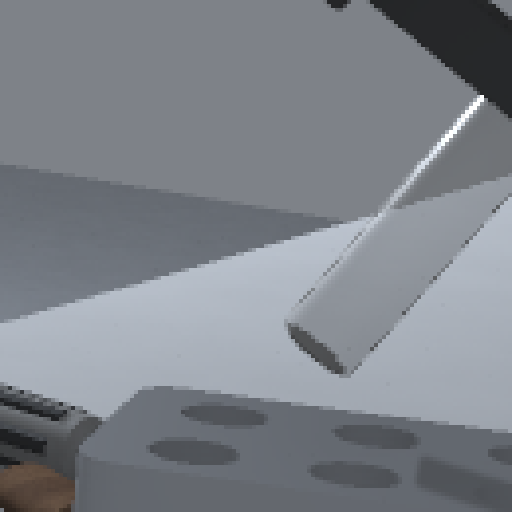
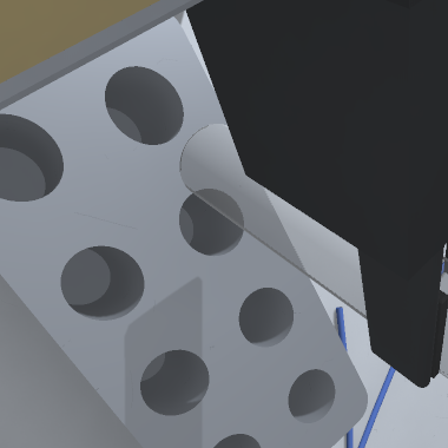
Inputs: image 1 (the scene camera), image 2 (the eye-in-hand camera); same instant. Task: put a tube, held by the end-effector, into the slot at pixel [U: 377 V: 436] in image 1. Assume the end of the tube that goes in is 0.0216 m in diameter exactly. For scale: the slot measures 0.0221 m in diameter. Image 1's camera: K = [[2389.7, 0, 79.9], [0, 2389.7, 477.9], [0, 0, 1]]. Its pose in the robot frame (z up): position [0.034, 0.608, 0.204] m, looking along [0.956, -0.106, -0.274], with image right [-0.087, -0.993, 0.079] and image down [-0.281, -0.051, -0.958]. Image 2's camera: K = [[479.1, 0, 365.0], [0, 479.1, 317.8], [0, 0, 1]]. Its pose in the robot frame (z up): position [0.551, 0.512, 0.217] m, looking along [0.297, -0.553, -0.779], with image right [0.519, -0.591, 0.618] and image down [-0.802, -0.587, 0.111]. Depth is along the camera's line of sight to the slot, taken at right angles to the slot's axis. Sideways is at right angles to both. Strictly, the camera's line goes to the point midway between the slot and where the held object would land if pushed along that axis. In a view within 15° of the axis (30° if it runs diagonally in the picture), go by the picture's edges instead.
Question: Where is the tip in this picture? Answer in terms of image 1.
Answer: (315, 349)

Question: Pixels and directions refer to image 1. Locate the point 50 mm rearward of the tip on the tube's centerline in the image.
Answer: (449, 196)

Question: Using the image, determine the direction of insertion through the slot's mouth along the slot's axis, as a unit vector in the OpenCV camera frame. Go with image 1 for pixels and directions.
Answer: [-0.08, 0.96, 0.27]

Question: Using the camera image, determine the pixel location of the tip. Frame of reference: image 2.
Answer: (211, 160)

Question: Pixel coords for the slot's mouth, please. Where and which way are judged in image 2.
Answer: (212, 222)

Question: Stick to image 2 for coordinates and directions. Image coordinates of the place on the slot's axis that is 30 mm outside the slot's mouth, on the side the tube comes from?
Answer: (251, 218)

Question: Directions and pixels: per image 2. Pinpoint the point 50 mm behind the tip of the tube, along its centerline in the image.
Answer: (335, 242)

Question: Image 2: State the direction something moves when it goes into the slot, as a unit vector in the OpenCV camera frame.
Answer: [-0.62, -0.11, 0.78]

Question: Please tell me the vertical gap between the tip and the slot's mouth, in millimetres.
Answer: 19 mm

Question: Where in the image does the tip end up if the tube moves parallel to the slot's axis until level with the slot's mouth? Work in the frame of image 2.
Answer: (188, 168)

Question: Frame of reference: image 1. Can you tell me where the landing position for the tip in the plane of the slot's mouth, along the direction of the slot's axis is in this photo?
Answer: (307, 424)

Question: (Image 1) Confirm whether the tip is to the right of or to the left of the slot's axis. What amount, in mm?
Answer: left, 18 mm

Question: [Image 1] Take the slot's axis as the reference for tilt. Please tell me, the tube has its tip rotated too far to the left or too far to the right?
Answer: Too far to the left.

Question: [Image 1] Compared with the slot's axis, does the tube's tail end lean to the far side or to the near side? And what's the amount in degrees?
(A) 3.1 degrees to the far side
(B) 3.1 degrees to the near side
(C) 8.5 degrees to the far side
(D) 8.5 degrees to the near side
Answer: B

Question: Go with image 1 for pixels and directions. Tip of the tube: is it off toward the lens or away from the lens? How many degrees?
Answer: Away from the lens, 3.1°

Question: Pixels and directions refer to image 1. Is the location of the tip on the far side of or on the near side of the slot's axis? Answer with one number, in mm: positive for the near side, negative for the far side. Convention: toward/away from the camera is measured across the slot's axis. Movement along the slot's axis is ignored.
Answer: -4

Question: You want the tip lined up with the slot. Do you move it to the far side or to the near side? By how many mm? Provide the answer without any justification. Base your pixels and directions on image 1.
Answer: near side, 4 mm
